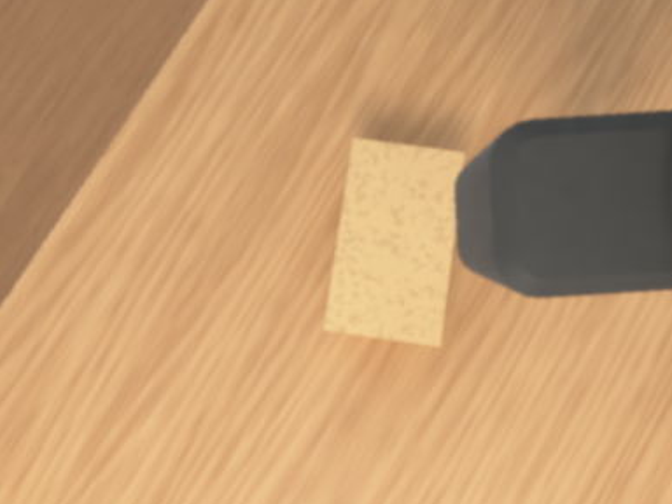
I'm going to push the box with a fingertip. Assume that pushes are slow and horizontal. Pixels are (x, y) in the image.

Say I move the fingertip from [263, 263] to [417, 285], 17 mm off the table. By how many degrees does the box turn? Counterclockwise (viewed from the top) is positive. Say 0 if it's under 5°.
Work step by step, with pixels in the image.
In the image, it goes mostly right.
The center of mass is at [395, 244].
The push's line passes below the center of mass.
Pushing right, below the center of mass, turns it counterclockwise.
Answer: 42
